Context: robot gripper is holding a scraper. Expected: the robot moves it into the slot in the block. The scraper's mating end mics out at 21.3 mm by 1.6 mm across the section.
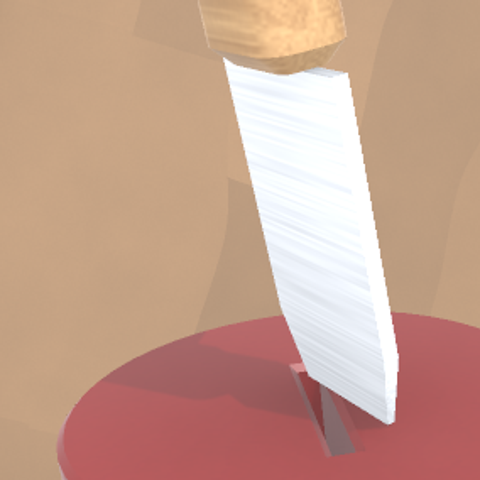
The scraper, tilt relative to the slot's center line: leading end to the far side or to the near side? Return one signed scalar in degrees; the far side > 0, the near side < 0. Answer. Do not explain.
2.3

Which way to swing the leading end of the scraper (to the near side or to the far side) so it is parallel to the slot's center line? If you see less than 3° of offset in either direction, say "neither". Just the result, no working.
neither
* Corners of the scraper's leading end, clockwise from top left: [308, 375], [315, 373], [394, 421], [387, 424]

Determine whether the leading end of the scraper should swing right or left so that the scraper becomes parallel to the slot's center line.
Left

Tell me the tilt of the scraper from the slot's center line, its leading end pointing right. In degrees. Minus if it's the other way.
5.9
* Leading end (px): [349, 397]
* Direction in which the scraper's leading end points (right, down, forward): [0.14, 0.86, 0.49]
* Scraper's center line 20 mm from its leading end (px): [313, 221]

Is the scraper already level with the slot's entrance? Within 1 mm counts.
Yes
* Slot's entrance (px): [324, 404]

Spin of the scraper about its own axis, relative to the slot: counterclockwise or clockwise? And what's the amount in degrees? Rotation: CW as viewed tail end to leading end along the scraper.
19.7° counterclockwise

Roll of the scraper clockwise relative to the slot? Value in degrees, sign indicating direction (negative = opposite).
-19.7
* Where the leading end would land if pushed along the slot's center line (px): [349, 399]
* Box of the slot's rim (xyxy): [296, 363, 357, 452]
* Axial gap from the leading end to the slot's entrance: 0.3 mm
